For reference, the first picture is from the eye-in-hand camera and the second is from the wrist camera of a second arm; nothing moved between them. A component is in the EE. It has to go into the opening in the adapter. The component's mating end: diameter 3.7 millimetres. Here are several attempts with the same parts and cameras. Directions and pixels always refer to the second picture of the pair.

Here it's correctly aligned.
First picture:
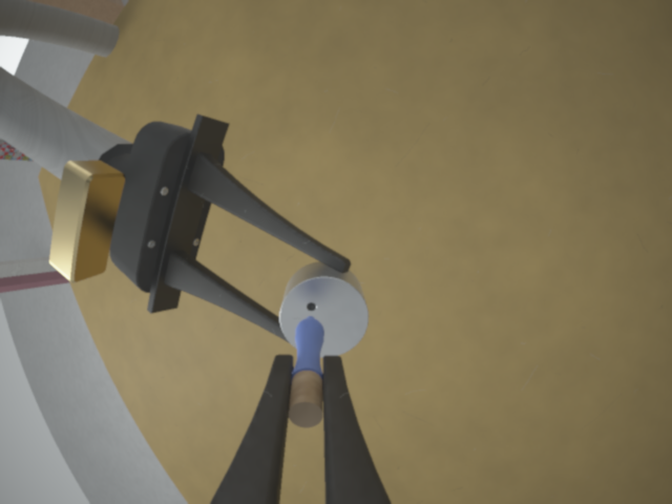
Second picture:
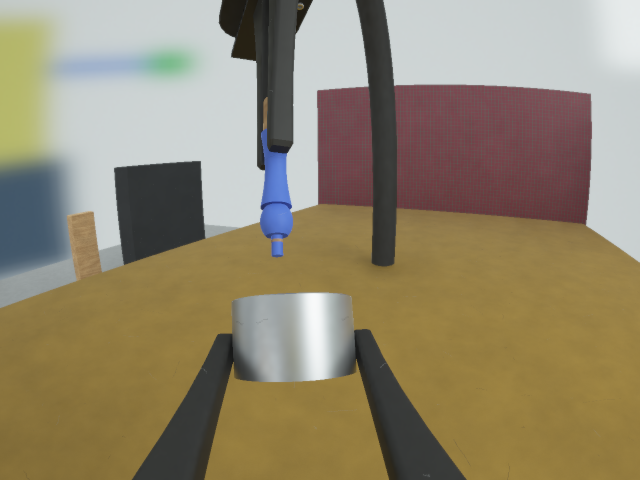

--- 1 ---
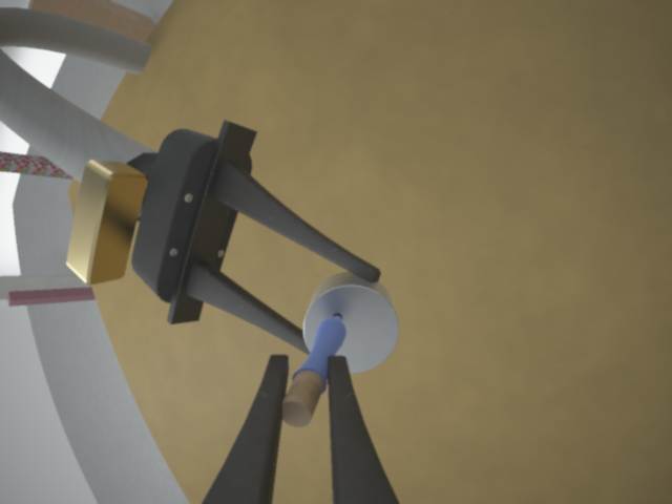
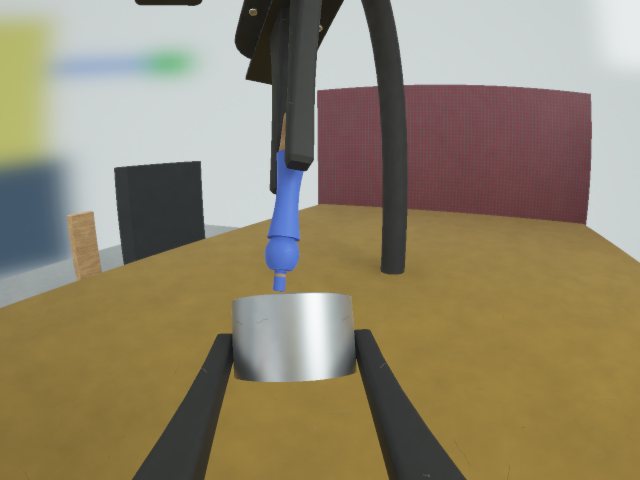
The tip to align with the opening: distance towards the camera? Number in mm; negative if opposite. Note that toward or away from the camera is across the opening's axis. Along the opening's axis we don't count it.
0

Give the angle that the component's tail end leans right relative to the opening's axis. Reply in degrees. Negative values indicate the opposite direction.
7

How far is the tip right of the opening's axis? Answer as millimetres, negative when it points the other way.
0

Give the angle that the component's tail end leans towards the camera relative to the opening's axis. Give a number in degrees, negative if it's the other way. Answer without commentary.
7
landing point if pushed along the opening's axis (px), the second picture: (279, 298)
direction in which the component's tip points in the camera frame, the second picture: [-0.08, 0.98, -0.17]
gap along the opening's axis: 2 mm

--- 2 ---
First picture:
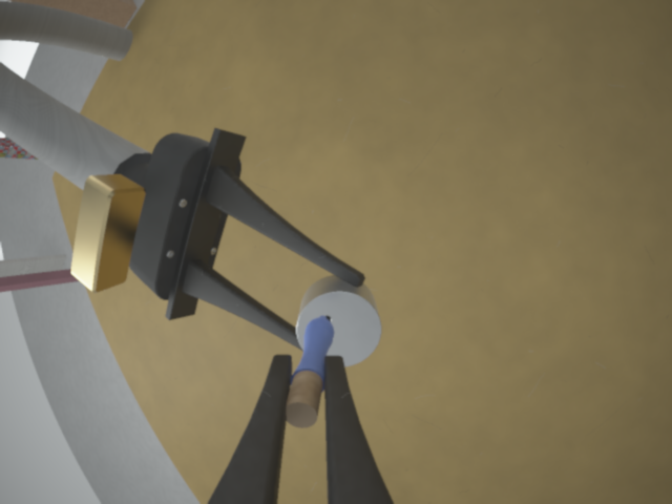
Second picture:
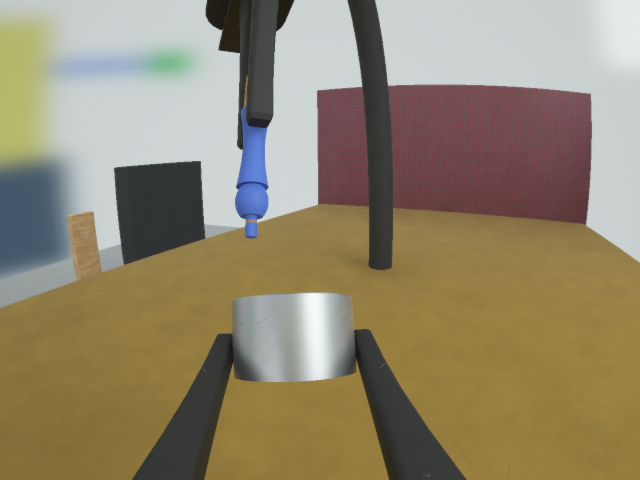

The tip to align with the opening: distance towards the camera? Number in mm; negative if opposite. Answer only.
-4

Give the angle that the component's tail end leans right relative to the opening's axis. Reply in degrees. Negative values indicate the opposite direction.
1

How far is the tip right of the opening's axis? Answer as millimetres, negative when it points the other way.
-8

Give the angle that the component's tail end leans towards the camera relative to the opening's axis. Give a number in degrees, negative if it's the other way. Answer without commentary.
4
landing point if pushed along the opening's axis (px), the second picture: (251, 297)
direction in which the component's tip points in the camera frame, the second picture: [0.02, 0.98, -0.21]
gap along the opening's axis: 19 mm
